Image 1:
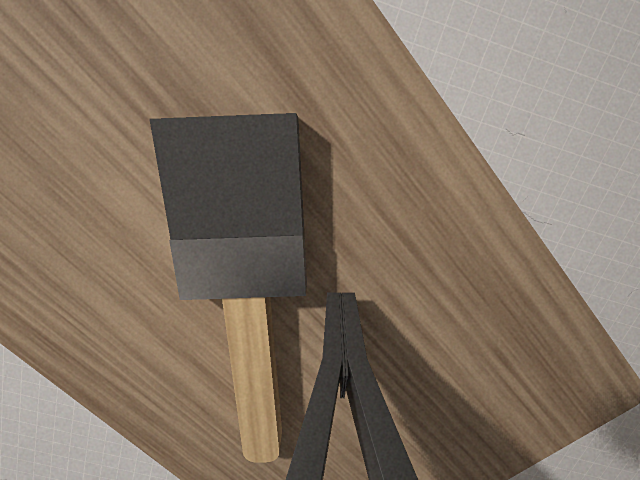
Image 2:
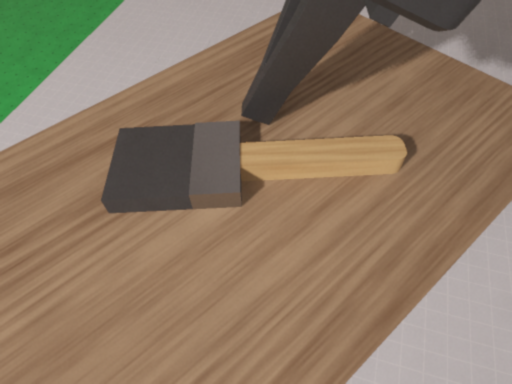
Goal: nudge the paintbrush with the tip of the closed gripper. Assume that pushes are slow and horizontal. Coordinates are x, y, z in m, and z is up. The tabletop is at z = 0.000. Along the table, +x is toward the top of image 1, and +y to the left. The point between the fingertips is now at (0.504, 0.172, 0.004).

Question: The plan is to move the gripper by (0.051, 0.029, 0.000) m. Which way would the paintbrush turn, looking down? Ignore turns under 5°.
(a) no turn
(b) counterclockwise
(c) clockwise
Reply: b
